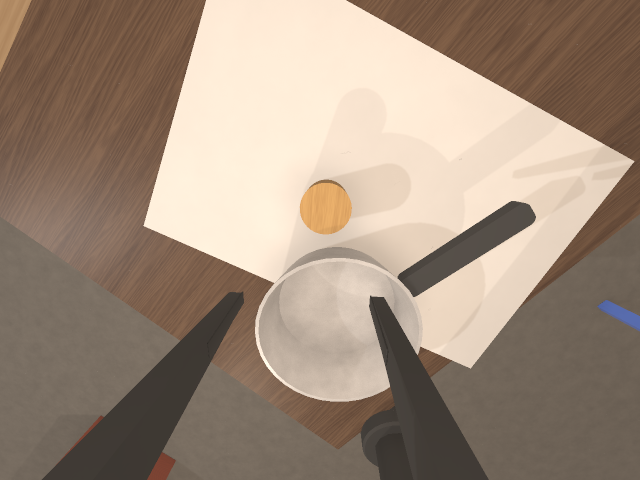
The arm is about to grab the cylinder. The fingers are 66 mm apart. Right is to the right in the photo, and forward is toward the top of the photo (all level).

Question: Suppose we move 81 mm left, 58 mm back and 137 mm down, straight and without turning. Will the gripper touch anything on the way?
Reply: Yes
